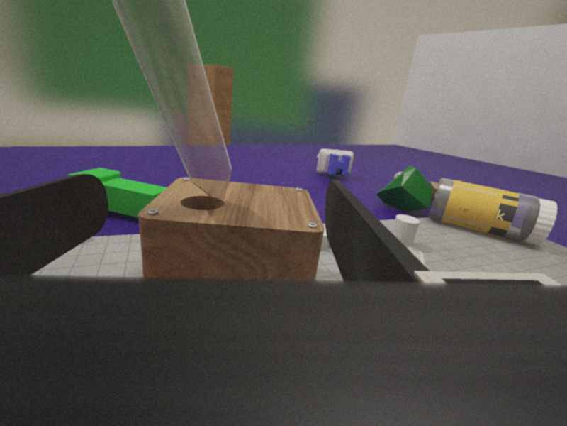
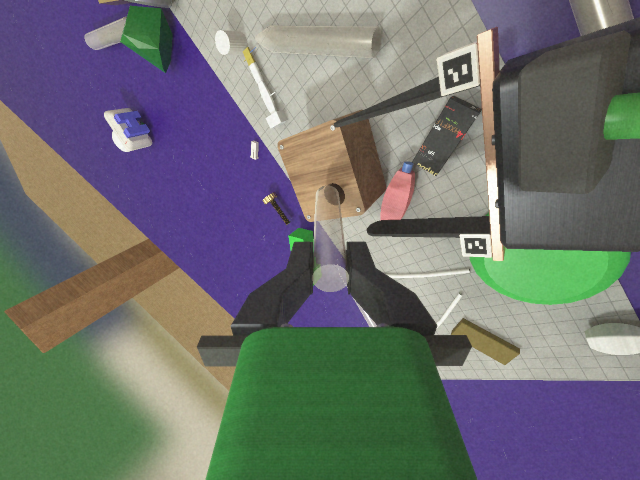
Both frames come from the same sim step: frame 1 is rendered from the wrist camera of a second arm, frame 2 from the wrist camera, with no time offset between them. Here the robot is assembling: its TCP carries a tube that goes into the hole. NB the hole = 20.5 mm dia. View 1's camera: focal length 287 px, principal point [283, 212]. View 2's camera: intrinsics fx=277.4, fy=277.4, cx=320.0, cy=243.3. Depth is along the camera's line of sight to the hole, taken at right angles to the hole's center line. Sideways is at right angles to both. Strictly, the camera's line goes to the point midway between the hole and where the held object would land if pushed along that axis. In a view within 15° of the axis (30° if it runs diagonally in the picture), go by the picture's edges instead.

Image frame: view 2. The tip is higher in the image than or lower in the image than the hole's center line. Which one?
Higher
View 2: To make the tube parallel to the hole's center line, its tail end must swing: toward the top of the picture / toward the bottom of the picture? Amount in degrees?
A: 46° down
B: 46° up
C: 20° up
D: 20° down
C
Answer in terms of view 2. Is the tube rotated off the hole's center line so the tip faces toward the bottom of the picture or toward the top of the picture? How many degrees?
20° up
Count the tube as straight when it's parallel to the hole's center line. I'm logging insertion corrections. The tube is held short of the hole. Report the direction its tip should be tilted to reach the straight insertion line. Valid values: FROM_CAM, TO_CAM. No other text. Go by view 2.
TO_CAM
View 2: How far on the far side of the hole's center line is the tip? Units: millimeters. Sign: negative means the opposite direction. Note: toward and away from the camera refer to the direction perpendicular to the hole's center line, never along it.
1
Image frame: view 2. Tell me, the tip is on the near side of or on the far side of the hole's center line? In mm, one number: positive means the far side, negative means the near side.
1
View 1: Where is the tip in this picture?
[219, 198]
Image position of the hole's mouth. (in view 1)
[202, 202]
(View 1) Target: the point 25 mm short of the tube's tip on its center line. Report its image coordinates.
[205, 158]
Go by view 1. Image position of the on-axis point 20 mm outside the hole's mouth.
[203, 161]
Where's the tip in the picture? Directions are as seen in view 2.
[326, 187]
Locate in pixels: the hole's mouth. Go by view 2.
[334, 194]
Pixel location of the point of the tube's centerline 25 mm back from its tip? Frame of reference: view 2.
[327, 200]
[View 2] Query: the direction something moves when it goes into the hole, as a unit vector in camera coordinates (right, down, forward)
[0.51, -0.49, 0.71]
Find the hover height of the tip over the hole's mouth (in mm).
1
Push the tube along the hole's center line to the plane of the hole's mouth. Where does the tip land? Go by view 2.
[327, 187]
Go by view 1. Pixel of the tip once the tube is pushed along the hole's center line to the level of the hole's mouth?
[219, 201]
